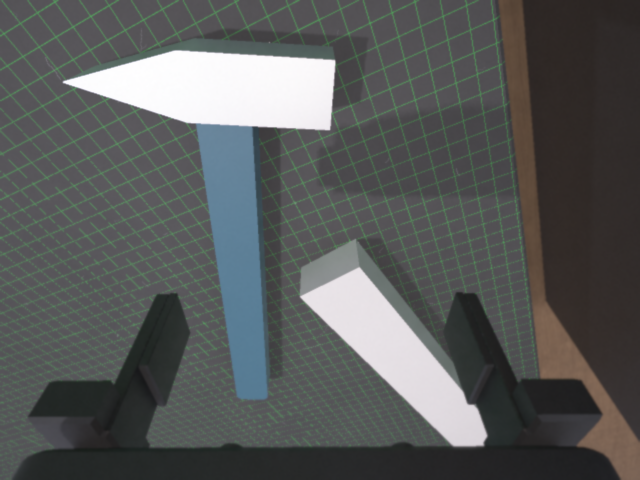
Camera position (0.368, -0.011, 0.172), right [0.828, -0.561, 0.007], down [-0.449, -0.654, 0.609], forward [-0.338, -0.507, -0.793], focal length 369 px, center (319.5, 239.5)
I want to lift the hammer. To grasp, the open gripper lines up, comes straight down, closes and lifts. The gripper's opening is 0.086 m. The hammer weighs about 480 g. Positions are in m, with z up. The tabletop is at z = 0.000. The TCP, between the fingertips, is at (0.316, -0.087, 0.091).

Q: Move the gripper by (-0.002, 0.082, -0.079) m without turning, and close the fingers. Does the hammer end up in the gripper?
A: No.
